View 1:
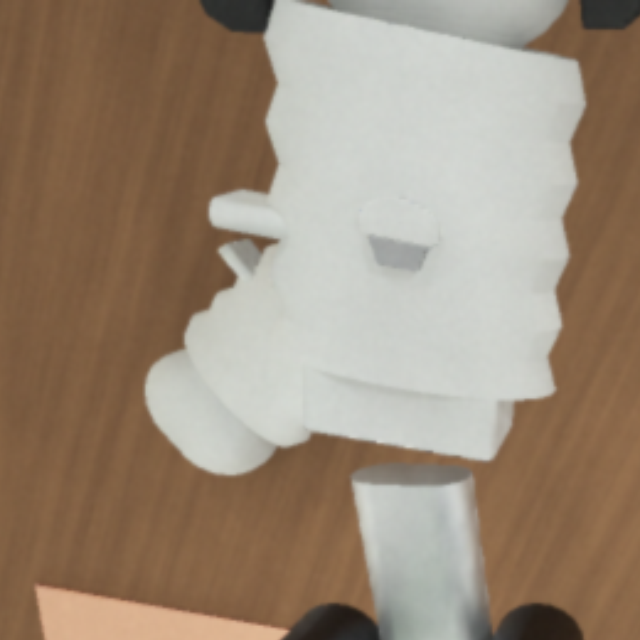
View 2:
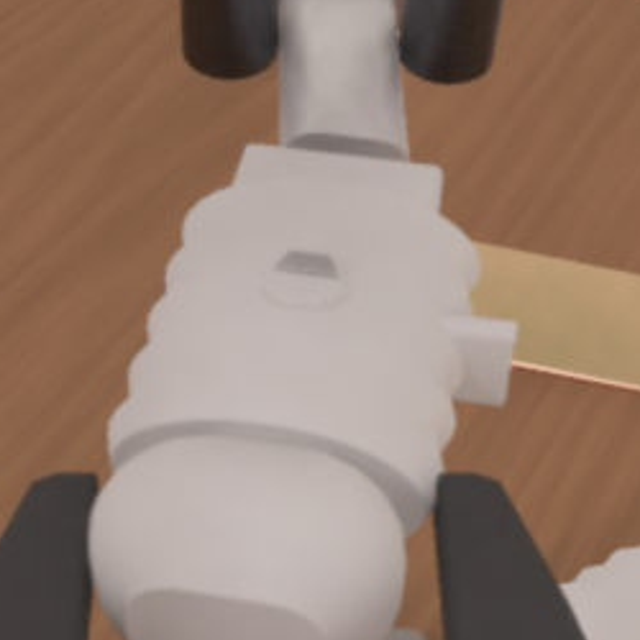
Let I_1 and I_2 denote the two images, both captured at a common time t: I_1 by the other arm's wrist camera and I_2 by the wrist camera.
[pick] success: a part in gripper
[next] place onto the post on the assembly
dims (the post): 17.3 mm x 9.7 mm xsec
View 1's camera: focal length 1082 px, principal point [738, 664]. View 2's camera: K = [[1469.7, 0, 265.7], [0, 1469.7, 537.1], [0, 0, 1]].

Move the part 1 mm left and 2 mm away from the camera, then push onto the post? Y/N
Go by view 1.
No. That move goes the wrong way. Swing the part's back end 10° left and 4° away from the camera, pivoting on its leading end. Turn it 9° clockwise, as seen from its back end. Shift the part 1 mm left and 2 mm towards the camera. Then slide it straight on.

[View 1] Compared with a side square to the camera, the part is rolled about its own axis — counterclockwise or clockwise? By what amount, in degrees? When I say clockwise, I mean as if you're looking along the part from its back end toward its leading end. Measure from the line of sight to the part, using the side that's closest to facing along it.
clockwise, 13°

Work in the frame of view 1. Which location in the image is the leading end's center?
[412, 427]

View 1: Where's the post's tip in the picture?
[411, 474]

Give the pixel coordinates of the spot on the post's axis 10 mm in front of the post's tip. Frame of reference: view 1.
[401, 404]

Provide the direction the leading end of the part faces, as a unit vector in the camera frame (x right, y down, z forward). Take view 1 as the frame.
[-0.19, 0.86, 0.48]

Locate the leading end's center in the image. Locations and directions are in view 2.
[341, 210]

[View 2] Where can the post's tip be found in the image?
[344, 166]

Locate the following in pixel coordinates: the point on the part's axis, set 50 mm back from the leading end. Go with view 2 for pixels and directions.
[265, 492]

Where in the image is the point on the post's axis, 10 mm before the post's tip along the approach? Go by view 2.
[346, 216]

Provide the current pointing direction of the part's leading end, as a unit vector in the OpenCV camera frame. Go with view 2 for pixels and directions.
[0.20, -0.75, 0.63]

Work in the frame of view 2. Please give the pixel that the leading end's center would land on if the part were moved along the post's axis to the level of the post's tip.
[339, 179]

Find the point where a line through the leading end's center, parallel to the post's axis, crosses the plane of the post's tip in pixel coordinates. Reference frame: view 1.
[419, 469]

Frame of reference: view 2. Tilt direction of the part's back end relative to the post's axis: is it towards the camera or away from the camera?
towards
